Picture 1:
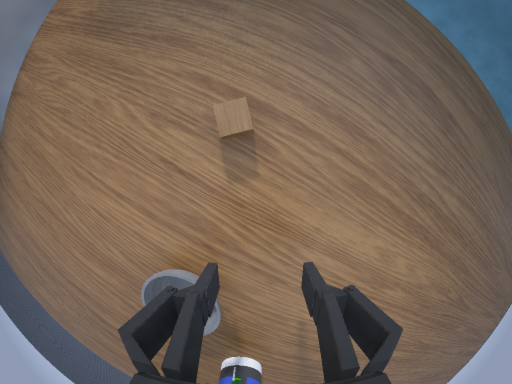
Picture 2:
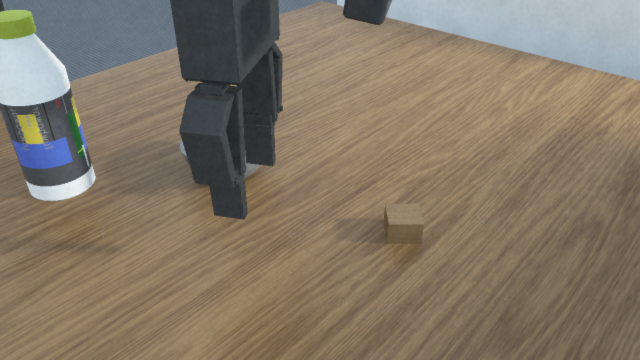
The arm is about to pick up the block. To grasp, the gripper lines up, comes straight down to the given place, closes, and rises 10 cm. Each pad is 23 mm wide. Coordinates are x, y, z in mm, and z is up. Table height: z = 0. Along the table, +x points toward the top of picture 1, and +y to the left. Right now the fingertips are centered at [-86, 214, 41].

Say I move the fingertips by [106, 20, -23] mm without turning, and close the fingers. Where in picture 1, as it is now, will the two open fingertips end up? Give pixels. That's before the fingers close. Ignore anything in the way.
[195, 136] and [276, 133]

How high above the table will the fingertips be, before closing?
18 mm

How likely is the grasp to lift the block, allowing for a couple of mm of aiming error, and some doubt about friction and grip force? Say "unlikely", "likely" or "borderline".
borderline

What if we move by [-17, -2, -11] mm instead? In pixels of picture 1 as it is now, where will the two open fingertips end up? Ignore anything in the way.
[224, 285] and [300, 284]

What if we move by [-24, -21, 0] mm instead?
[247, 301] and [324, 297]

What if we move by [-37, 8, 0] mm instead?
[212, 310] and [288, 311]

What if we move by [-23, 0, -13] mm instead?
[223, 290] and [297, 289]
